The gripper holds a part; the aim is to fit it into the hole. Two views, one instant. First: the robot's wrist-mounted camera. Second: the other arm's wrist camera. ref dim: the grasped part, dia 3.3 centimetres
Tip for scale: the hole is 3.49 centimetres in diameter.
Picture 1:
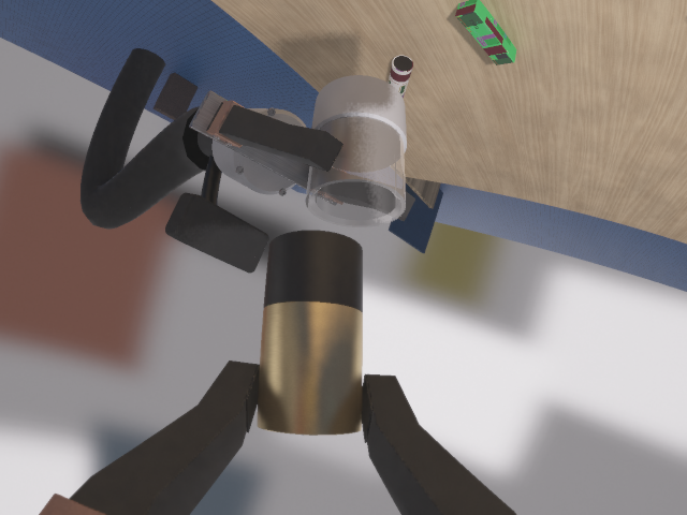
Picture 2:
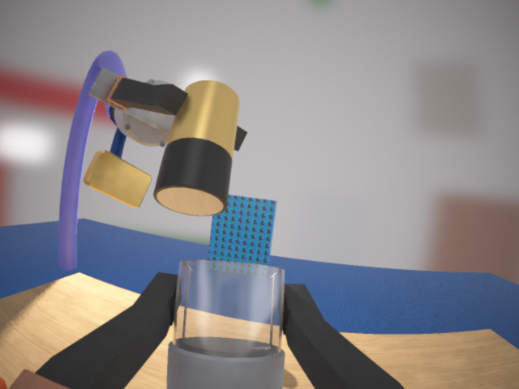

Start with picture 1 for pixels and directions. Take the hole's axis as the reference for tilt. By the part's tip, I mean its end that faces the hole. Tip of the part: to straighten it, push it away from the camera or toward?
Toward

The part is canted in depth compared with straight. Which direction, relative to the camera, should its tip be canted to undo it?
Toward the camera

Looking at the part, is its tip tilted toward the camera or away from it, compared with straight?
away

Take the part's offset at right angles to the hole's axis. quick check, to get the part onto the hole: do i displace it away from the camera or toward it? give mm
away from the camera, 15.4 mm

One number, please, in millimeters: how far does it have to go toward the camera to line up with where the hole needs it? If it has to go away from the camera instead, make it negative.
-15.4 mm

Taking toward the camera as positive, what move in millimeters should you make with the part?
-15.4 mm

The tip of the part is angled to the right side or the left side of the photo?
It is angled to the left side.

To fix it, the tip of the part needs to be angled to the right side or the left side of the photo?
It needs to be angled to the right side.

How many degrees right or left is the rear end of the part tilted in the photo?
2° right.

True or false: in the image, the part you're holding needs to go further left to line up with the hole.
False
